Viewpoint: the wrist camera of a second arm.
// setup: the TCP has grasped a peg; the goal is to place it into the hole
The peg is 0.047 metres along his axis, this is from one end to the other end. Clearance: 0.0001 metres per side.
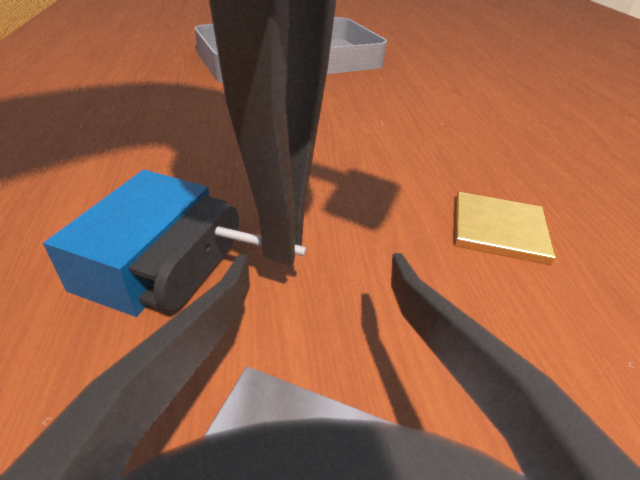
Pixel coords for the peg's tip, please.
[216, 230]

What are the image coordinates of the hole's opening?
[207, 248]

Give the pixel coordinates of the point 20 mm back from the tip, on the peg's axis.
[253, 239]

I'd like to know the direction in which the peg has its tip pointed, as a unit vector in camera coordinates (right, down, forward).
[-0.96, -0.22, 0.17]

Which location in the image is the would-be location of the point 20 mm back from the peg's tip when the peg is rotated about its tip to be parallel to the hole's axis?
[252, 241]

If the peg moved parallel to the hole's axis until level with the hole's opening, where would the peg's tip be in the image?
[211, 229]

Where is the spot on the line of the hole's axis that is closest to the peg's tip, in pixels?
[213, 249]

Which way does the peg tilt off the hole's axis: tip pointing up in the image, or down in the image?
down

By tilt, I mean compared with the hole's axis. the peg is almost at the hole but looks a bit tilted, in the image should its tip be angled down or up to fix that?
its tip should be angled up.

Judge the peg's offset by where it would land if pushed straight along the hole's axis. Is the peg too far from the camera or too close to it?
Too close to the camera, by 2 mm.
